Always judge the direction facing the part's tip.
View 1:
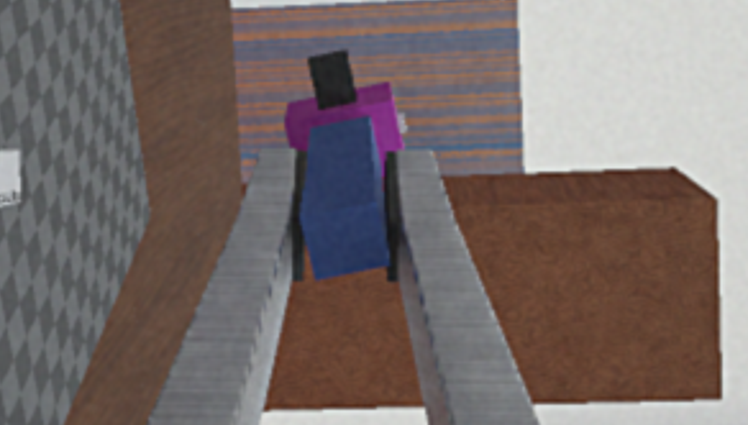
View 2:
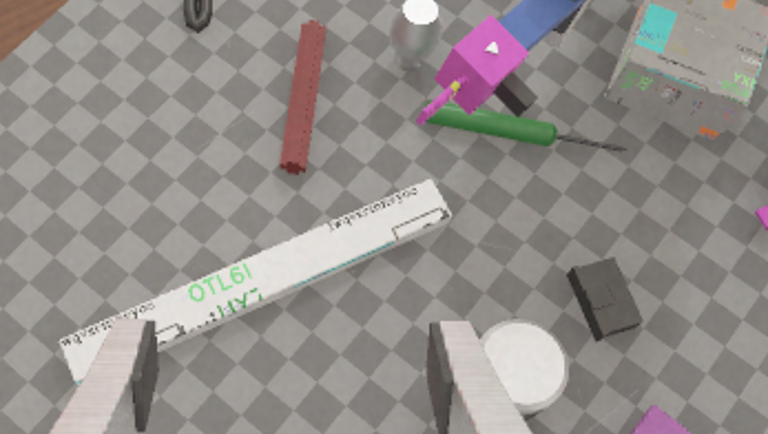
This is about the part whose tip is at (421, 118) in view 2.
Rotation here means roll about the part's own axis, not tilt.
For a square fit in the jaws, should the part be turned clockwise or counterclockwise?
Counterclockwise
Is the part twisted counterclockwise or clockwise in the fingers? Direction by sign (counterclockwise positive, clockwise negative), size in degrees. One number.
-13
